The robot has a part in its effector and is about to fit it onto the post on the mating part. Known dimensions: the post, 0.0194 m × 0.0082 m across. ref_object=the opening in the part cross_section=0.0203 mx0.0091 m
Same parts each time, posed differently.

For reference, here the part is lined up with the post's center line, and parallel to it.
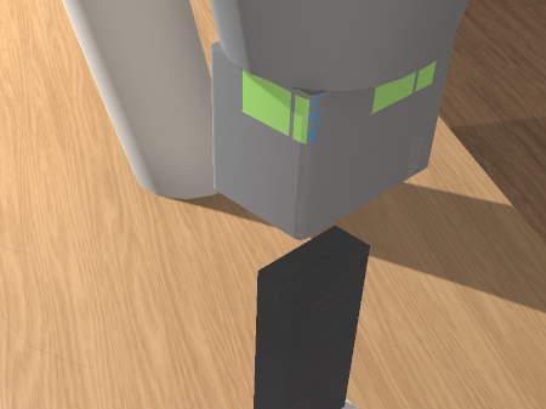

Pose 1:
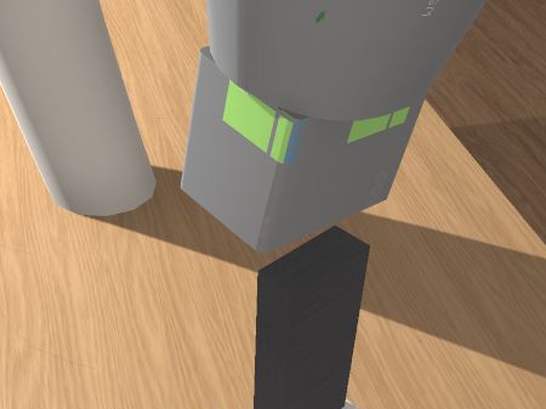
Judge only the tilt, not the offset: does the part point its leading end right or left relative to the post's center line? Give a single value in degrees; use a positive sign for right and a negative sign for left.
-10
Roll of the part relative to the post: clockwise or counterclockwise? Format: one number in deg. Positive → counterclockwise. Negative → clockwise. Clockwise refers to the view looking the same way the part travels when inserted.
0
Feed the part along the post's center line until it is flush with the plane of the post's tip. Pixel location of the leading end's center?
[283, 256]
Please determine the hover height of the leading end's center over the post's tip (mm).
12.2

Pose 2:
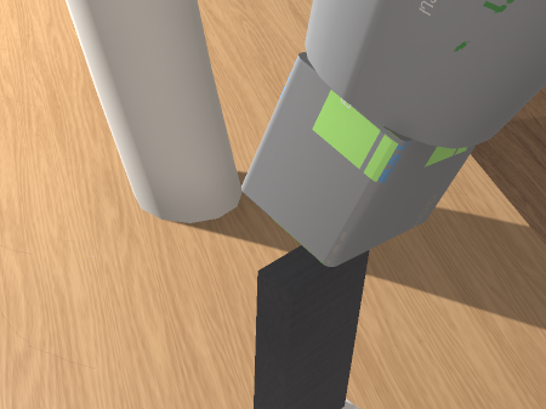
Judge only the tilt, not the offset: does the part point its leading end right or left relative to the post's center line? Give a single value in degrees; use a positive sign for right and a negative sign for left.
-20
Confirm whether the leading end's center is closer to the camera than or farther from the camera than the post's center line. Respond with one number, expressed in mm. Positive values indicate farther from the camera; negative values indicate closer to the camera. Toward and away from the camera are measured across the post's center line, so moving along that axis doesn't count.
-1.2
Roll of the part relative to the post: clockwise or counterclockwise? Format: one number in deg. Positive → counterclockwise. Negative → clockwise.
+4
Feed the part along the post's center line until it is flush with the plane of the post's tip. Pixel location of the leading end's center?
[331, 264]
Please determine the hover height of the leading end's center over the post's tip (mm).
11.3
